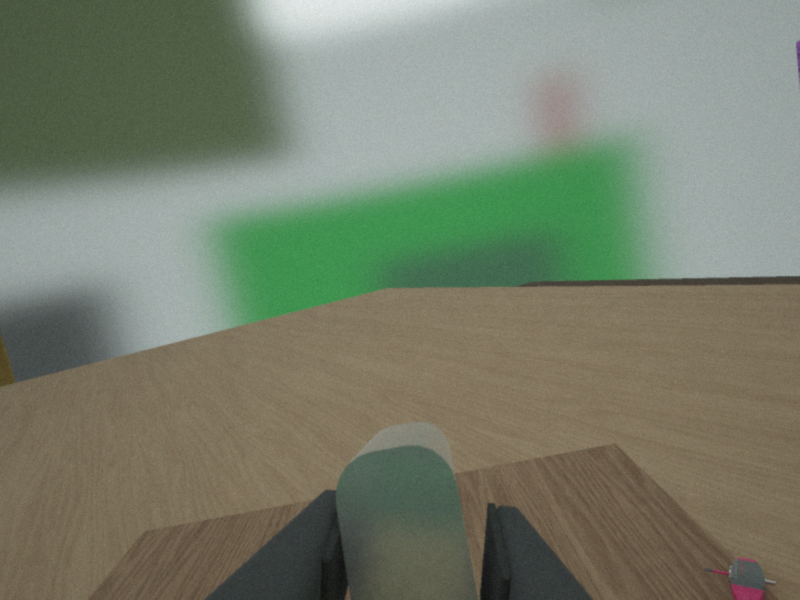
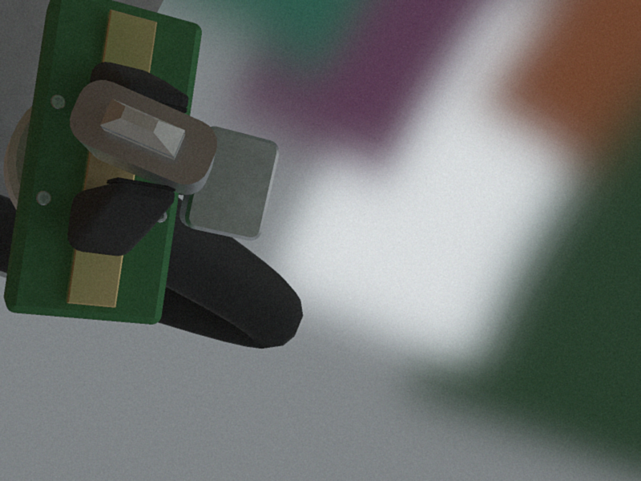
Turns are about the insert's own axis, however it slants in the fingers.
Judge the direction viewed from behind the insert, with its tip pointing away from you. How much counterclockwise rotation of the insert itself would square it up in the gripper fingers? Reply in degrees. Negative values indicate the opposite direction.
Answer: -14
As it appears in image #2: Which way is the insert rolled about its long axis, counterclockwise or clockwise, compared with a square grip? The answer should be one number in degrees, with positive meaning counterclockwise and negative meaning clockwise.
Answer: -14
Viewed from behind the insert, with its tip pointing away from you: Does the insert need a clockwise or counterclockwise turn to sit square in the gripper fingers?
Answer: clockwise
